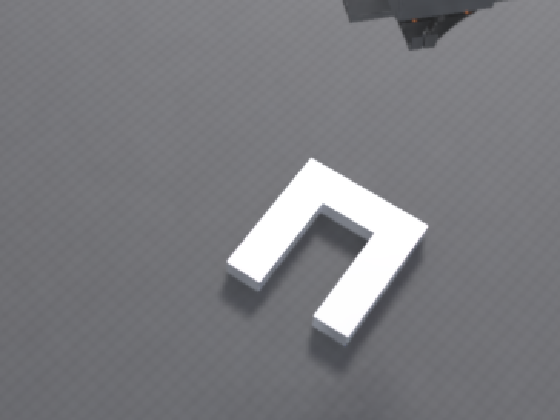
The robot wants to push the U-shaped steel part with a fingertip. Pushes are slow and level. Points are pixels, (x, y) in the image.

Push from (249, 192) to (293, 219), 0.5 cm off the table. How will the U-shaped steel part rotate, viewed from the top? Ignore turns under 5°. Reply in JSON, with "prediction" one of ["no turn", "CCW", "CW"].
{"prediction": "no turn"}
